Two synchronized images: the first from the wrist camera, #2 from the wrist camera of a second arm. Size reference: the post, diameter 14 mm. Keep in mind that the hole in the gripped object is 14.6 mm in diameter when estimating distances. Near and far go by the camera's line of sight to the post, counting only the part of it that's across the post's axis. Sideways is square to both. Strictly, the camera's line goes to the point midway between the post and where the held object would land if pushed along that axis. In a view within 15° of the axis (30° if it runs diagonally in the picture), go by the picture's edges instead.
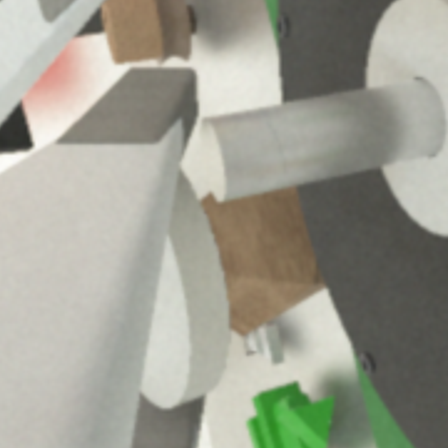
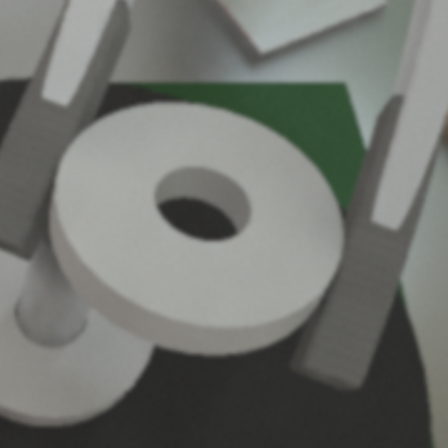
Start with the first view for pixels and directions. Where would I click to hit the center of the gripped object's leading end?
(166, 267)

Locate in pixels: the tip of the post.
(211, 160)

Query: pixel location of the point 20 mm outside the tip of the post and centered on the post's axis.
(87, 184)

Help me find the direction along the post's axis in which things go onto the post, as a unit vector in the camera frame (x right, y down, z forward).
[0.93, -0.21, 0.30]

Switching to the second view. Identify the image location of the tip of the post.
(79, 221)

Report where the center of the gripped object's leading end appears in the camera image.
(192, 233)

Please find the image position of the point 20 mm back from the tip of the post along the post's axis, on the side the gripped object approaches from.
(99, 154)

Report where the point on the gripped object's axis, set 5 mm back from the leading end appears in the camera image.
(200, 210)

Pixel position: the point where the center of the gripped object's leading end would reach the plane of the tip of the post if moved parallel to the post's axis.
(176, 262)

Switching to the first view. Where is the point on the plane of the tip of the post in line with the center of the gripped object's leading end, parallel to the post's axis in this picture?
(223, 253)

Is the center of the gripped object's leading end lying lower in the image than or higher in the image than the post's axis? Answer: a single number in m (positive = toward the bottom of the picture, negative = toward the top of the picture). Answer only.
0.0157

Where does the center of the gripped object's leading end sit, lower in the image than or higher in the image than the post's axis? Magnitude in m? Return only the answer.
lower, 0.0157 m

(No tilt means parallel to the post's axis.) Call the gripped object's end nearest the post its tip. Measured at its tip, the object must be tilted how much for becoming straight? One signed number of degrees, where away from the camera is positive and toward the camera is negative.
-14°

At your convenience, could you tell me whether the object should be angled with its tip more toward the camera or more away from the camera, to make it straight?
Toward

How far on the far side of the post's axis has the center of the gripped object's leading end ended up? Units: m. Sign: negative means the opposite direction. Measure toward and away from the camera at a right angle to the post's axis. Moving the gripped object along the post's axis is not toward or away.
0.0065

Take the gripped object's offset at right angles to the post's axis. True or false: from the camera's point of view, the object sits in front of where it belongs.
False

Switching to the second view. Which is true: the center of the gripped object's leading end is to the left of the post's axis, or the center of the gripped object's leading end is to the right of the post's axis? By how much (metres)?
right, 0.0170 m
